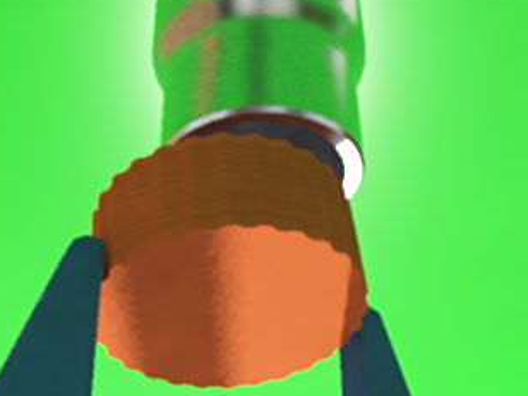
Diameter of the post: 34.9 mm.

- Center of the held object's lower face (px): (221, 227)
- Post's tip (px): (261, 175)
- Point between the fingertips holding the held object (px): (229, 281)
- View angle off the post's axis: 54°
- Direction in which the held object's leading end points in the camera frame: [-0.04, -0.73, 0.68]
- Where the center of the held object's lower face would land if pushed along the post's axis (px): (222, 171)
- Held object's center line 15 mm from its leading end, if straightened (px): (220, 310)
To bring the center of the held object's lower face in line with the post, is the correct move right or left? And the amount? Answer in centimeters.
Right, 0.66 cm
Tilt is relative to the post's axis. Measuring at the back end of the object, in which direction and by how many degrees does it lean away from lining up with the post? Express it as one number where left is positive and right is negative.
-5°
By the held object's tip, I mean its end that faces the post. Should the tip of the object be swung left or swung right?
It should be swung right.
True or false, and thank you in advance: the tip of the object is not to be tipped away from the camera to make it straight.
True
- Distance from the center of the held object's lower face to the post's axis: 0.67 cm
